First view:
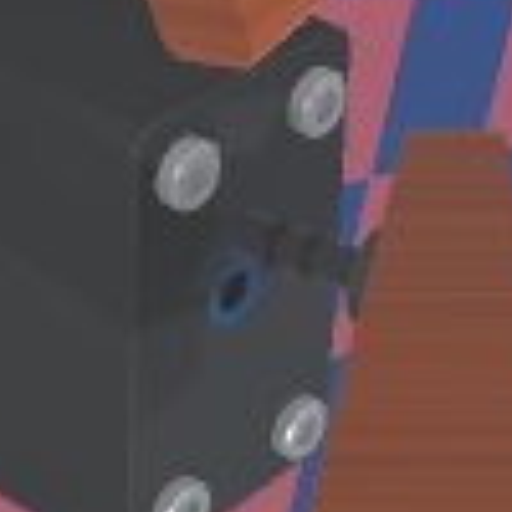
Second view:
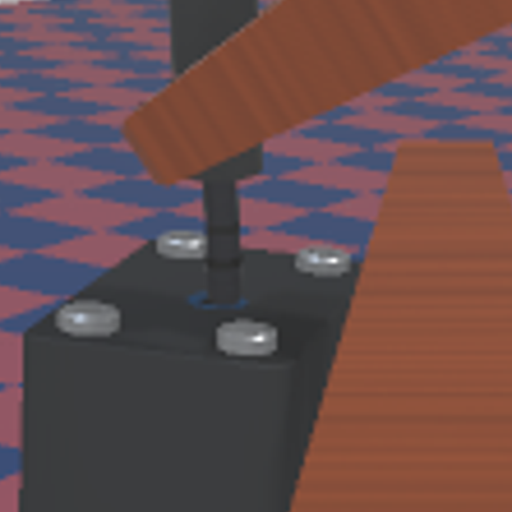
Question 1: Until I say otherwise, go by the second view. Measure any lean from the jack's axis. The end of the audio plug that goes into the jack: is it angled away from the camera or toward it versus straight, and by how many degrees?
Away from the camera, 5°
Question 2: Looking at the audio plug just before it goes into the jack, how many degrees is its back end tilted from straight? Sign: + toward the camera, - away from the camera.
+5°
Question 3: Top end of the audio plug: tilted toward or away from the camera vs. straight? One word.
toward
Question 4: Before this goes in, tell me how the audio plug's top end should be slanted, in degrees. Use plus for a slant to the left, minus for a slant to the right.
-5°
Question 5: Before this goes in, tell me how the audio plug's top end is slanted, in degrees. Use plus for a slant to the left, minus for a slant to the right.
+5°
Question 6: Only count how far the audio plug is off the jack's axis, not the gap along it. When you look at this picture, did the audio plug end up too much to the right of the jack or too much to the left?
right
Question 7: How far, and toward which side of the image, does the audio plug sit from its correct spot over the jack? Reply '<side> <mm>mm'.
right 1mm
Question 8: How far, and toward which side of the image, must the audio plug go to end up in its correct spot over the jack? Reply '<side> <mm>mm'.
left 1mm
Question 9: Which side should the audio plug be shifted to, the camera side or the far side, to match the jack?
The far side, 9 mm.
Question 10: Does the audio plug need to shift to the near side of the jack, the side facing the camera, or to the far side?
far
